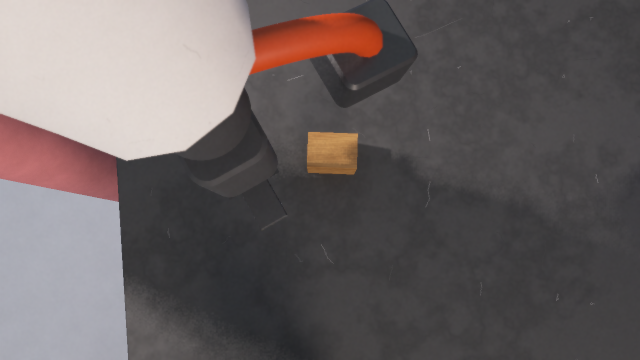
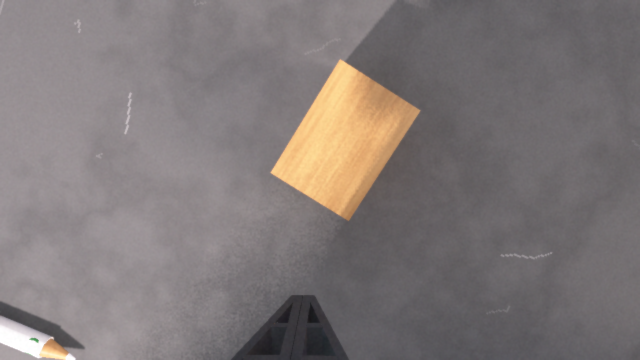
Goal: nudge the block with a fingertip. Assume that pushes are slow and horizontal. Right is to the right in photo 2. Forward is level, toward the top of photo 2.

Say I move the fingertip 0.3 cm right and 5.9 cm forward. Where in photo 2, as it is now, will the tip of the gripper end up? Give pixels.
(310, 140)

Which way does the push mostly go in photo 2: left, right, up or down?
up

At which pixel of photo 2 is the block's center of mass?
(343, 138)

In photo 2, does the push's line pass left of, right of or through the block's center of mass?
Left of it

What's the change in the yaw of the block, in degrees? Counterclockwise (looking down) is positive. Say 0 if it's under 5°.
-23

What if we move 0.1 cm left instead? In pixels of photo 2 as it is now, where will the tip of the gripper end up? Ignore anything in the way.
(300, 313)

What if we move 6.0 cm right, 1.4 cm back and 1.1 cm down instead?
(468, 337)
